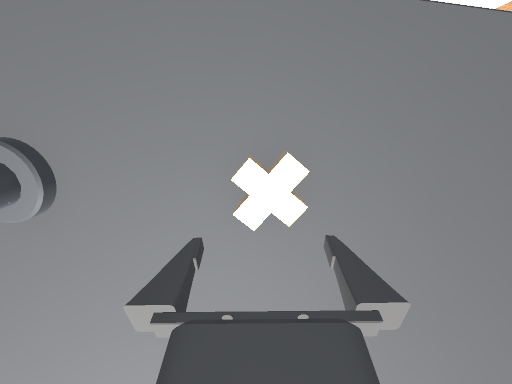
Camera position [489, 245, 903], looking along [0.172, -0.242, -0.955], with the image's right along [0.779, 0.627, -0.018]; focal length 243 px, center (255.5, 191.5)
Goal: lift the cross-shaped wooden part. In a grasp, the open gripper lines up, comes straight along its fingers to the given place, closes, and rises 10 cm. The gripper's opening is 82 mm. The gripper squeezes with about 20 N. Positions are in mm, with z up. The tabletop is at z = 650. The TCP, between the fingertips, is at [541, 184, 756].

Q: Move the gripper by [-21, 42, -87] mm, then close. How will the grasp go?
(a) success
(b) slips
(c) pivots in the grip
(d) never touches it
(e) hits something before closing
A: b
